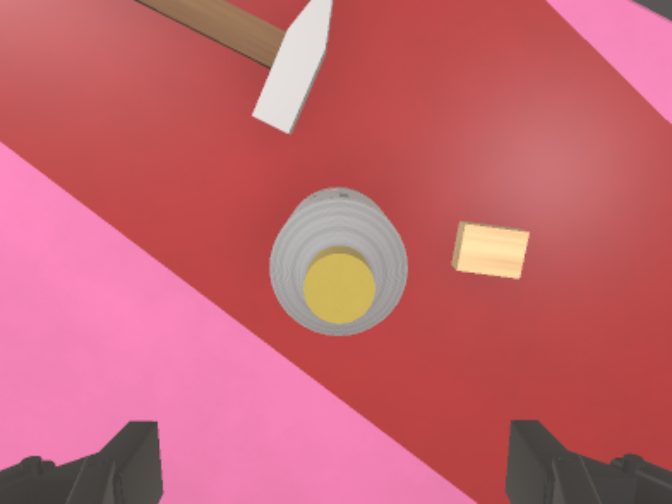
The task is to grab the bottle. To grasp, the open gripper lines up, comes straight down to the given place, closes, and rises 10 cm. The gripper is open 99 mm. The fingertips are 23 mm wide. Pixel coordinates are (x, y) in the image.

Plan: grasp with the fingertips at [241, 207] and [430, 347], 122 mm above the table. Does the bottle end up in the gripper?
Yes
